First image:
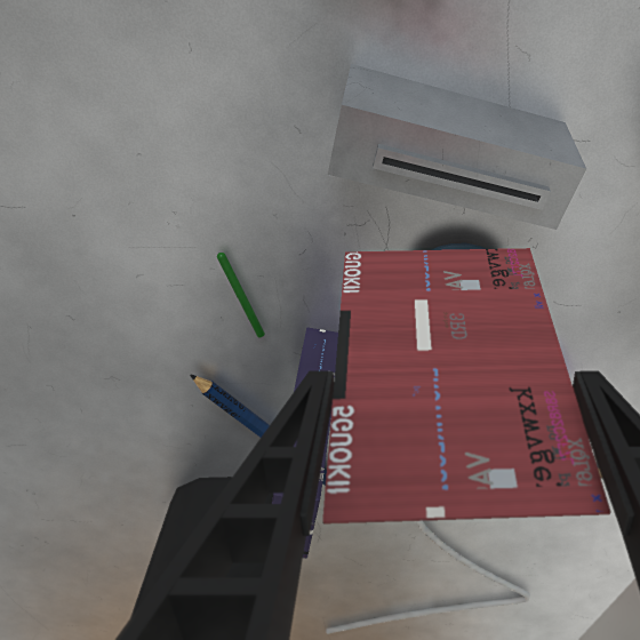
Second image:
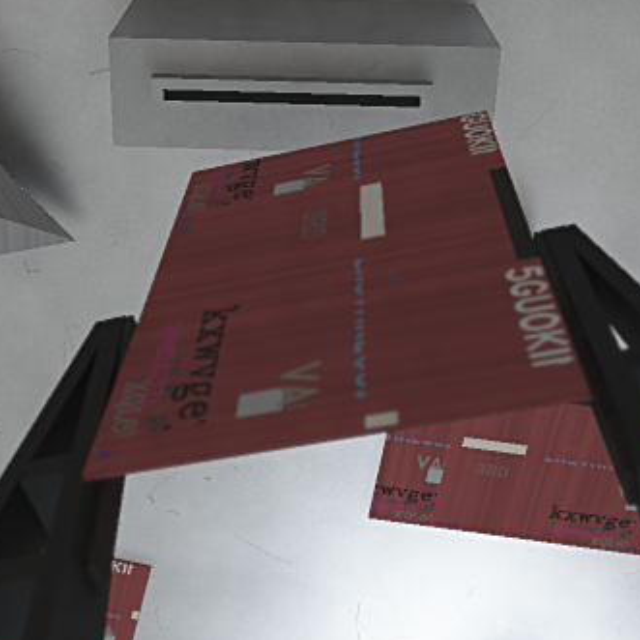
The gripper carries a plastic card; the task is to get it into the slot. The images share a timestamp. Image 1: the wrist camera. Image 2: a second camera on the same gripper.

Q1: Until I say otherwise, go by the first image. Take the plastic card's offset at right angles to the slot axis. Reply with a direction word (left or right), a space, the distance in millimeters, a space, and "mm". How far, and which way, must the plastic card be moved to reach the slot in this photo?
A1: right 9.8 mm
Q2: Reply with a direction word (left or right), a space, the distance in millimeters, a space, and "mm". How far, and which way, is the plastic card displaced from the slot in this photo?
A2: left 9.8 mm
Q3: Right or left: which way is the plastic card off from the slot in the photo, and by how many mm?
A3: Left, 9.8 mm
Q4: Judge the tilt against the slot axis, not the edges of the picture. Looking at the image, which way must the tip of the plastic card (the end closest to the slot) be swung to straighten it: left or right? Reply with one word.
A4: right
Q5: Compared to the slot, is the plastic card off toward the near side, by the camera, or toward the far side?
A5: Toward the far side, 1.3 mm.
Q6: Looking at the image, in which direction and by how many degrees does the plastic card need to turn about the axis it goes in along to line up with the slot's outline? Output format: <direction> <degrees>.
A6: clockwise 15.2
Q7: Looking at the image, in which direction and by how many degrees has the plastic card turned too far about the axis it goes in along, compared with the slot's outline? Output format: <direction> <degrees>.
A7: counterclockwise 15.2
